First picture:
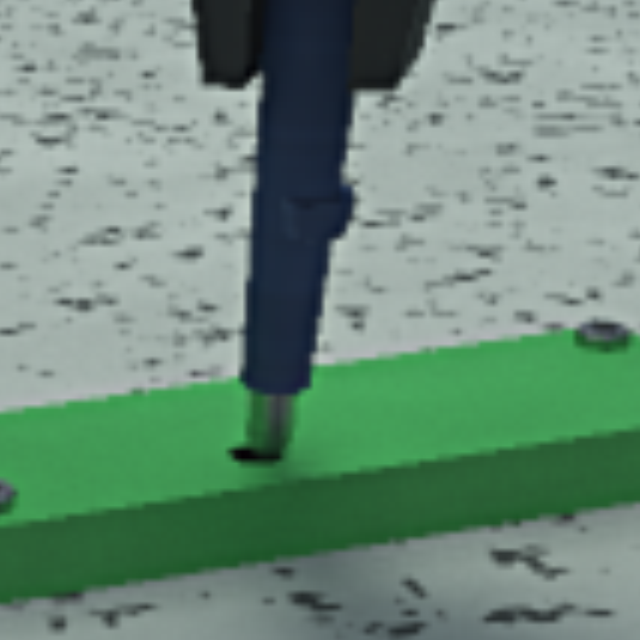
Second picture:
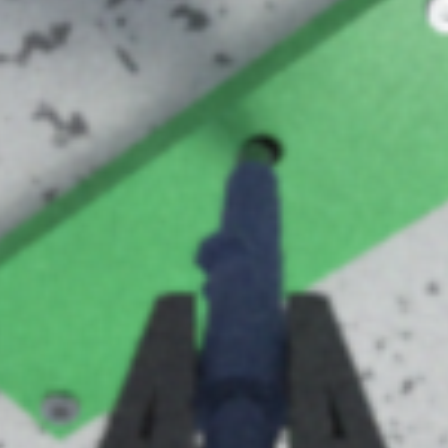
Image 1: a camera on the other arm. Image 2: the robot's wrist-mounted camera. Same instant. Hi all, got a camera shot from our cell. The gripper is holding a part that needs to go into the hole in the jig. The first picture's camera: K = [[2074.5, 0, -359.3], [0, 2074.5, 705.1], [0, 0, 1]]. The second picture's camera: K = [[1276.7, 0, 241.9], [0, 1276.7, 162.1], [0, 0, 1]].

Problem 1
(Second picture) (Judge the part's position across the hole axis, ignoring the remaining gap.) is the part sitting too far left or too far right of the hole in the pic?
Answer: too far left
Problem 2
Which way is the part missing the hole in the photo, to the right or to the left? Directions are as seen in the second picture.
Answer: It's missing it to the left.
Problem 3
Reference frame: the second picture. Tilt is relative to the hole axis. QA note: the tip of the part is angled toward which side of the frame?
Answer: Right
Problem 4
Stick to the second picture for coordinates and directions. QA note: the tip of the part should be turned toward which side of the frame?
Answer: Left
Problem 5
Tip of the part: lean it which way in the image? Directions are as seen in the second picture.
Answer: Left
